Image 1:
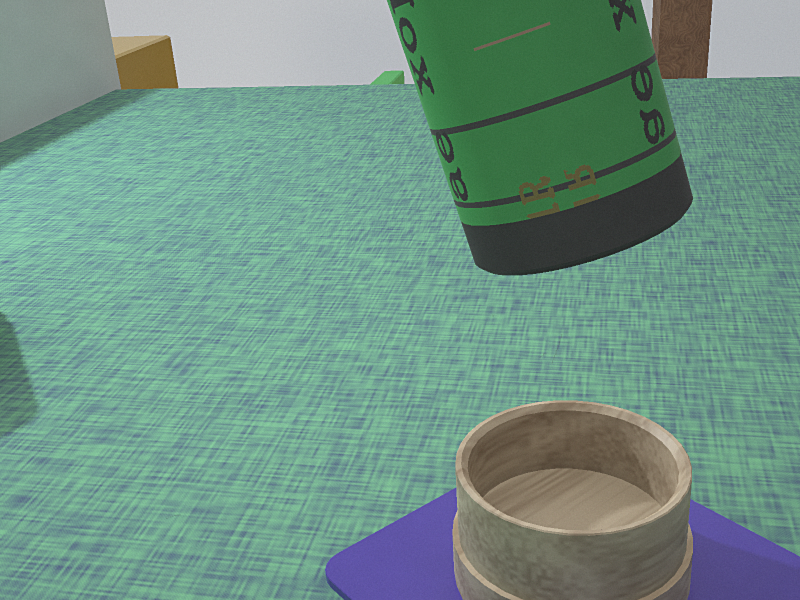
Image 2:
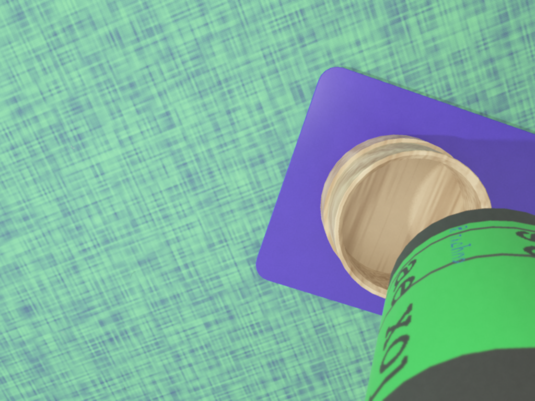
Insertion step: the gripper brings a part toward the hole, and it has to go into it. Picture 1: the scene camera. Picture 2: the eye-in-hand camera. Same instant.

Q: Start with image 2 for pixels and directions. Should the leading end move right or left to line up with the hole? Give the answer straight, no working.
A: Left

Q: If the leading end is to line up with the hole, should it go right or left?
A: Left

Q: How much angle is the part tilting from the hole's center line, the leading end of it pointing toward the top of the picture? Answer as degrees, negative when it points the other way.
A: 1.3

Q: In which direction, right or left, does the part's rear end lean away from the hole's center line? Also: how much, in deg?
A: Left, 17.8°

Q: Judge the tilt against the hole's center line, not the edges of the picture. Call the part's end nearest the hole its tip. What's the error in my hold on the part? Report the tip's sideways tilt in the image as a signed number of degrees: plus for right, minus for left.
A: 17.8°

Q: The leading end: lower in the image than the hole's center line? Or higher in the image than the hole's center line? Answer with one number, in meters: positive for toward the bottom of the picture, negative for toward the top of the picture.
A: -0.0002
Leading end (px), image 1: (582, 234)
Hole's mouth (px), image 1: (571, 459)
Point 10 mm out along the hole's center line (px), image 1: (571, 432)
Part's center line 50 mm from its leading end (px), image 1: (530, 60)
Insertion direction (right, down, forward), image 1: [0.06, 0.91, 0.42]
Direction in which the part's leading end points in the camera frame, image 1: [0.33, 0.91, 0.25]
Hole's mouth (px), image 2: (413, 229)
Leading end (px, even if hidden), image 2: (489, 301)
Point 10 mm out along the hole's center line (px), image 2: (420, 236)
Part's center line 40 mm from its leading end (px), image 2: (506, 374)
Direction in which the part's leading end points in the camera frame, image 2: [0.31, -0.25, 0.92]
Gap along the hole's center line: 0.0761 m
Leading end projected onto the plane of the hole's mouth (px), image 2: (418, 228)
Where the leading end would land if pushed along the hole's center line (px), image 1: (577, 461)
